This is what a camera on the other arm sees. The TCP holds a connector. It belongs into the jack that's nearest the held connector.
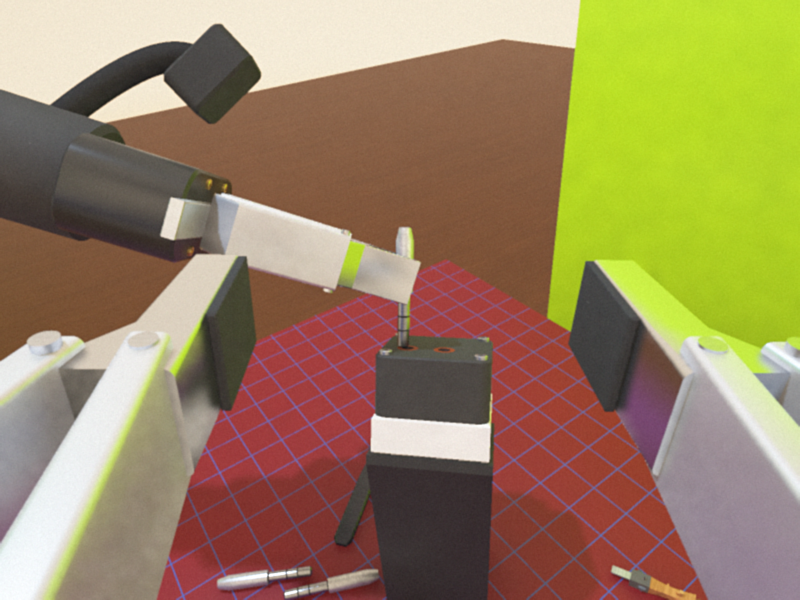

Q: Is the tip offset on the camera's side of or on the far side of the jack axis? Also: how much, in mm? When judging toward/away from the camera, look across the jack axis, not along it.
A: Can't tell exactly from this view: probably between 0 mm and 10 mm to the far side. A closer look or another angle would help.
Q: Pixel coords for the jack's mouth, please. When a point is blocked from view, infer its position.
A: (407, 348)
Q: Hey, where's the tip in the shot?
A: (403, 346)
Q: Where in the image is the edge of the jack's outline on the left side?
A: (401, 347)
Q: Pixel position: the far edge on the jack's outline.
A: (407, 346)
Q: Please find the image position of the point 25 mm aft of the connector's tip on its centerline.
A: (403, 301)
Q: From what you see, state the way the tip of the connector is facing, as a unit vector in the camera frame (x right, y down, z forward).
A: [-0.01, 0.99, 0.14]
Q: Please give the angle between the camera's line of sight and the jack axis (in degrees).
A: 77
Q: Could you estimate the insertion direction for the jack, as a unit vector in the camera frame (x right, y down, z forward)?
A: [-0.01, 0.99, 0.14]
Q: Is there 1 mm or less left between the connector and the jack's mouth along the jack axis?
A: yes
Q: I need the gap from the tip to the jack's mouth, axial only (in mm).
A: 0
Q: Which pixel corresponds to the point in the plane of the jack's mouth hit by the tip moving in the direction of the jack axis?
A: (403, 347)
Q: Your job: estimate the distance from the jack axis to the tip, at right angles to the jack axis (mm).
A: 3
